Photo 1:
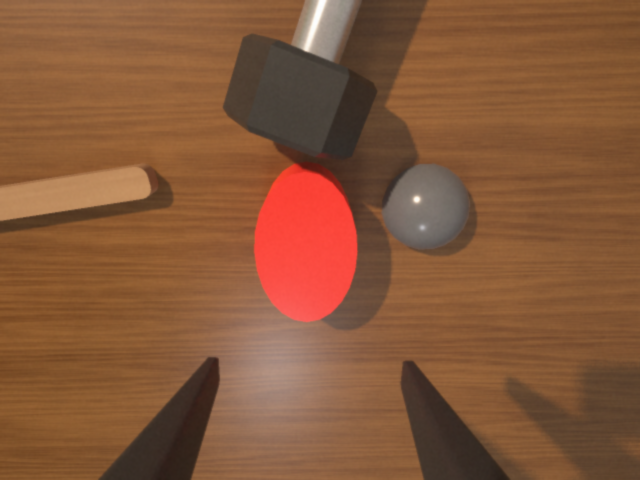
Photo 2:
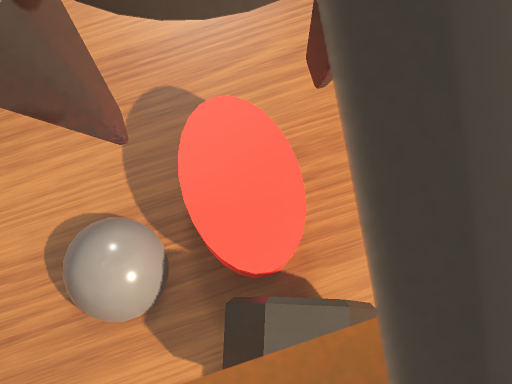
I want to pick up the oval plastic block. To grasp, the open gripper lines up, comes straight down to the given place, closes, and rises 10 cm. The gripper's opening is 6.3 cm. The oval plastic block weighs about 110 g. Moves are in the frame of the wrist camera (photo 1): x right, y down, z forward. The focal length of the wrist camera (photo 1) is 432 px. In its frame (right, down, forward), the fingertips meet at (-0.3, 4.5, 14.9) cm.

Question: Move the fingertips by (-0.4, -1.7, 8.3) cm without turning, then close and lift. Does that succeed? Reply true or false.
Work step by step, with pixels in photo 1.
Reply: Open fingertips: (247, 290) and (364, 293)
Their height above the table: 3.9 cm
Way in: clear.
Between the pads: nothing. They close 0.6 cm short of it.
Answer: false
